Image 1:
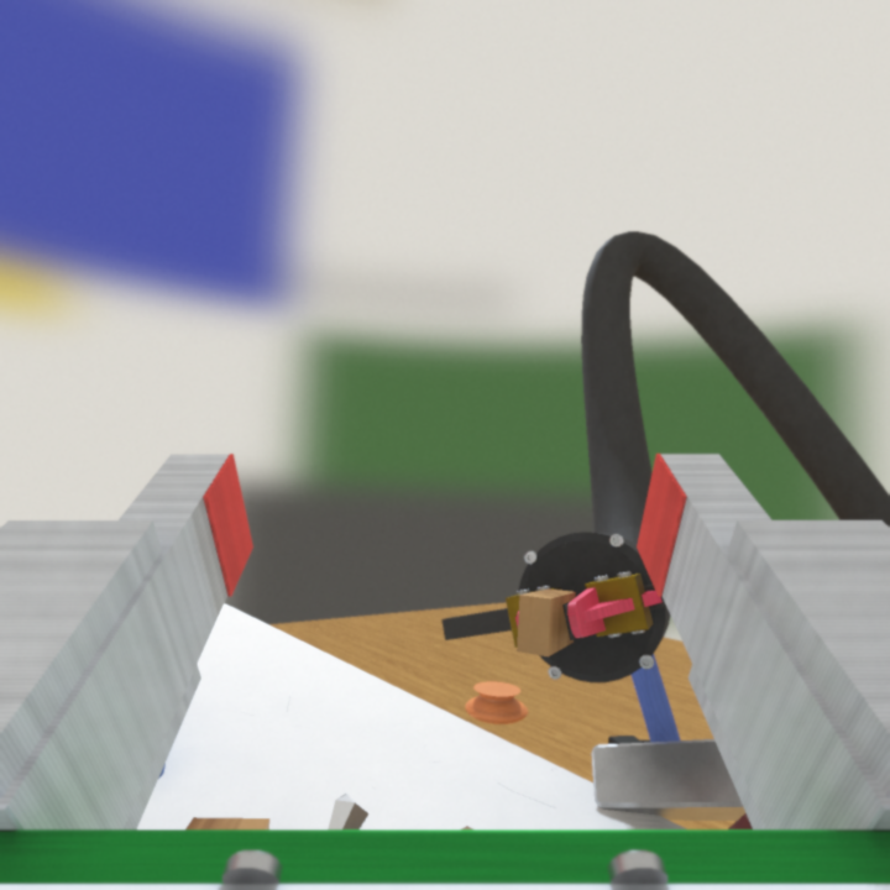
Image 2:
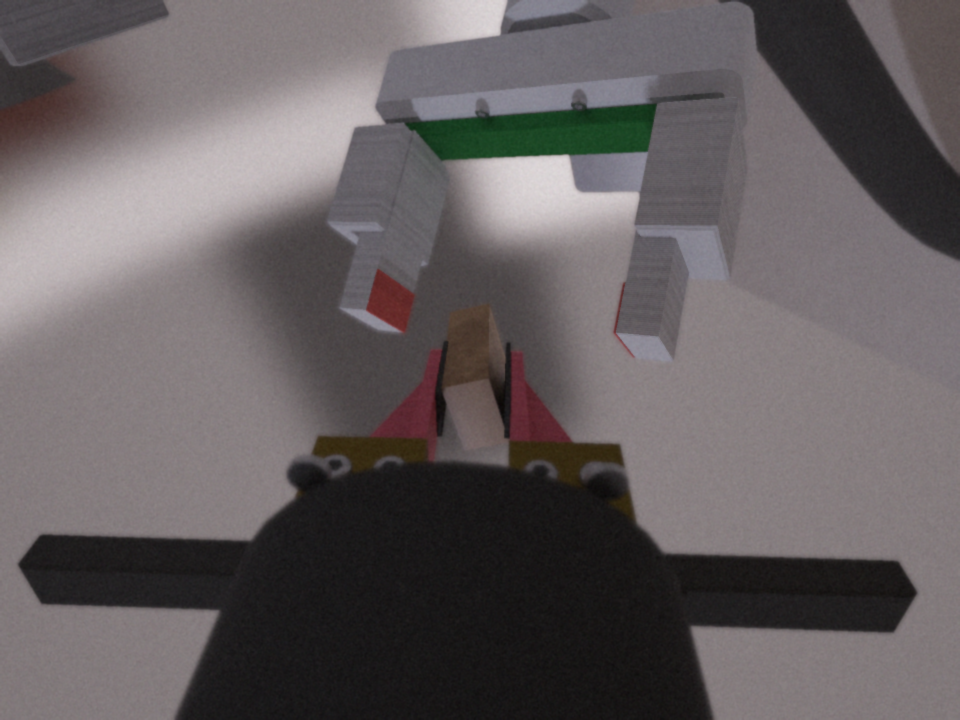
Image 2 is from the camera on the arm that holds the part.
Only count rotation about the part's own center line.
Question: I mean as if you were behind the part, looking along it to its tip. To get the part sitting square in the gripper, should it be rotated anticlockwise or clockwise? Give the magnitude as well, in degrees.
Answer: clockwise, 15°
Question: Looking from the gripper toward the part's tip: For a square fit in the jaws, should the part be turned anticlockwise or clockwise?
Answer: clockwise
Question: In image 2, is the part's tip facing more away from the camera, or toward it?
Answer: away
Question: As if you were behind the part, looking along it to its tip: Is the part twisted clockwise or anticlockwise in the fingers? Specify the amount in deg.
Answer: anticlockwise, 15°
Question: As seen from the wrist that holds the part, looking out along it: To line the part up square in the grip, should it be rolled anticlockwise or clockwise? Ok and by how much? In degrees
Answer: clockwise, 15°
